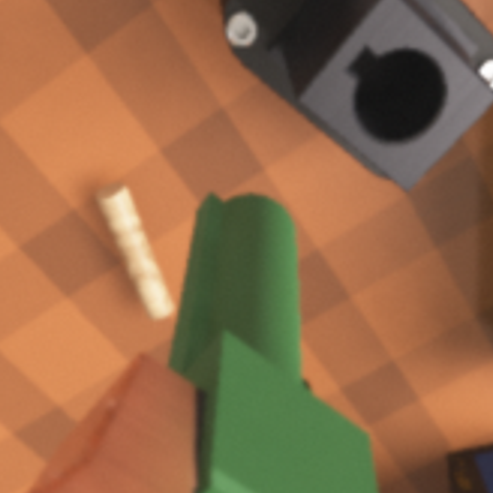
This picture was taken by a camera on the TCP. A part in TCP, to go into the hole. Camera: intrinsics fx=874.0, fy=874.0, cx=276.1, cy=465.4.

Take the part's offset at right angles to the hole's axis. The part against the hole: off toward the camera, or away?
away
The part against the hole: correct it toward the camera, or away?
toward the camera
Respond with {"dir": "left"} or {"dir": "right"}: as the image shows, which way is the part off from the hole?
{"dir": "left"}
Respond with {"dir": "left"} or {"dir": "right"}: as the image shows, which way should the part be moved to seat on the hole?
{"dir": "right"}
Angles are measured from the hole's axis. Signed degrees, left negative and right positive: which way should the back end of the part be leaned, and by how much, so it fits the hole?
+4°
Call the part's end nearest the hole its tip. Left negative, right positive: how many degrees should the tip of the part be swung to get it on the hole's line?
-4°
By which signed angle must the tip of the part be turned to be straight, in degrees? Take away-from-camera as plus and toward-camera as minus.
-6°
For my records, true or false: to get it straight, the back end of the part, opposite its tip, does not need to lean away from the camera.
False
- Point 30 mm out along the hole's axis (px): [438, 171]
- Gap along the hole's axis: 17 mm
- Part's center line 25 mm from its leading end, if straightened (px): [263, 316]
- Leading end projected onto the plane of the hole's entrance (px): [244, 192]
